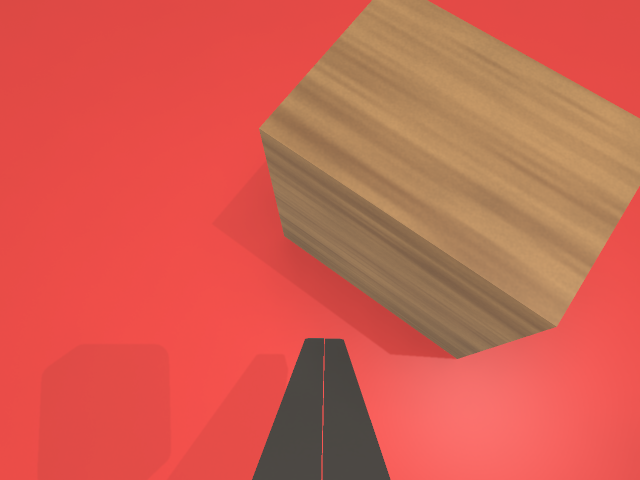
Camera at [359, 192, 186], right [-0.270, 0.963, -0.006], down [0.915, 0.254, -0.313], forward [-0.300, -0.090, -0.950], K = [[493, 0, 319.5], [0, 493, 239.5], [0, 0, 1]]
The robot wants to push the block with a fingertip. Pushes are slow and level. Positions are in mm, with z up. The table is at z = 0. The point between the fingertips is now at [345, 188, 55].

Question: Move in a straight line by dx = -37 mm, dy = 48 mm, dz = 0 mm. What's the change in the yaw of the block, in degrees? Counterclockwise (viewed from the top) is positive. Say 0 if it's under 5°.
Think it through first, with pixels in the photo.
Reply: The push goes from [324, 346] to [527, 263].
In the photo, it goes mostly right.
The center of mass is at [428, 198]. Projected to the push's height, it's at [438, 178].
The push's line passes below the center of mass.
Pushing right, below the center of mass, turns it counterclockwise.
Answer: 27
